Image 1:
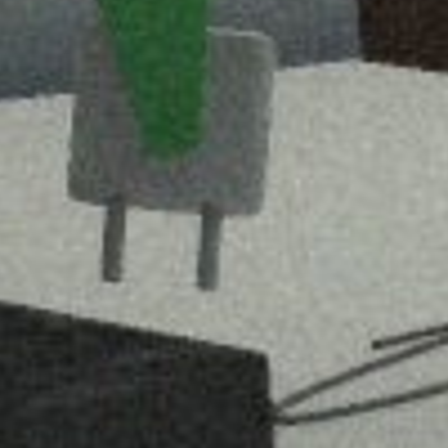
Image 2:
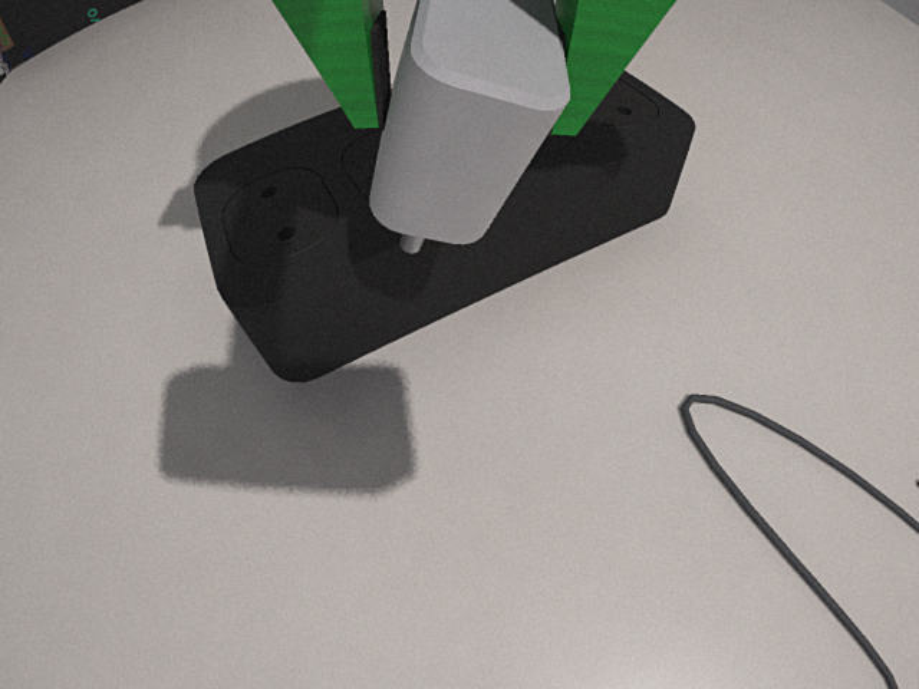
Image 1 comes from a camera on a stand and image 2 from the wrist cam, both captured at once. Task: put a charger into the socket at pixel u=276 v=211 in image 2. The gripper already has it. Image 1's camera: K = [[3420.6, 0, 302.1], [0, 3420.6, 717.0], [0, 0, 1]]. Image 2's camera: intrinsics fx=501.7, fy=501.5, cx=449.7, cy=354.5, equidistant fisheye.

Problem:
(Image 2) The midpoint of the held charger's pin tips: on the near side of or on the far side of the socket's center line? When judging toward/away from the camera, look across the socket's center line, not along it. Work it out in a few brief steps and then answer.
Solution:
Image 2: leading end at (414, 208), socket at (276, 211)
Image 1: leading end at (158, 285), socket at (108, 370)
Let g be the gap along the axis, d the offset away from image 2's camera, and s the offset to the right in image 2
s ≈ 30.6 mm
In image 2 it looks -10.4 mm out along the axis: 0.79 g + 0.61 d - 0.09 s = -10.4
In image 1 it looks 11.4 mm across the axis (right is positive): -0.93 d - 0.37 s = 11.4
Solving: g = 9.2 mm, d = -24.4 mm
Answer: Near side

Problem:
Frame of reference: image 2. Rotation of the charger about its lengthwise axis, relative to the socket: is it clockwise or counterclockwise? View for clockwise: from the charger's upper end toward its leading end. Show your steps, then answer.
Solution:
Across its leading end, its midline runs from (404, 206) to (423, 210)
Matched to the socket, that would run from (405, 210) to (423, 205)
So it's rolled about 30° clockwise
Answer: Clockwise

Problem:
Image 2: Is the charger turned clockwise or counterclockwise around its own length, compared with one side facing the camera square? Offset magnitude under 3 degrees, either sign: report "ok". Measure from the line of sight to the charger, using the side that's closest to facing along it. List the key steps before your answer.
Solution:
Across its leading end, its midline runs from (404, 206) to (423, 210)
Square to the camera, that would run from (405, 204) to (423, 211)
So it's rolled about 11° counterclockwise
Answer: Counterclockwise

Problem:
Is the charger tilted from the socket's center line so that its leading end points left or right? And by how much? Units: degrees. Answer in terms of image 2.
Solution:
15 degrees left

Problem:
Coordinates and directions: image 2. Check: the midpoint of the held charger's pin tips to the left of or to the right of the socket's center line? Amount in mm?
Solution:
30.6 mm right

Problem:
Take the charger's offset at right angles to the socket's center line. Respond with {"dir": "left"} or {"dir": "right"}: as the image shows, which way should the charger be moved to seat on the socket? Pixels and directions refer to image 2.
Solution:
{"dir": "left"}

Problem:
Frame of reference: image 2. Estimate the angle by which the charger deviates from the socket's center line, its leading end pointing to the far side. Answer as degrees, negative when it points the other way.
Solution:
17
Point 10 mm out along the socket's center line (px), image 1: (103, 317)
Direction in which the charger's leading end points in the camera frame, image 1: [-0.07, 1.00, -0.07]
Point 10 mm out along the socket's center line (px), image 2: (264, 182)
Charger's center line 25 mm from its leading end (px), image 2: (446, 125)
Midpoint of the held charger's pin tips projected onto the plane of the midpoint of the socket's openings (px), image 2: (418, 237)
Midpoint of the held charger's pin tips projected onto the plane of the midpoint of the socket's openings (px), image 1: (162, 331)

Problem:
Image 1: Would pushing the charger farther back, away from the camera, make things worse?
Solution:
Yes

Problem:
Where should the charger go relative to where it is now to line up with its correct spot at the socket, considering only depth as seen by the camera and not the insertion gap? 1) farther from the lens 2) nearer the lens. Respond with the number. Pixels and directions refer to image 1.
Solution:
2

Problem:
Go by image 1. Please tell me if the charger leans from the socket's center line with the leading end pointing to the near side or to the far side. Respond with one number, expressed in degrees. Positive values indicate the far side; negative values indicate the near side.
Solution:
-20

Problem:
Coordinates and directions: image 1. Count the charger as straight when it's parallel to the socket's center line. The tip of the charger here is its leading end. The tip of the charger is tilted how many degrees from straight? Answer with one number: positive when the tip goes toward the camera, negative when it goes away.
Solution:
+20°
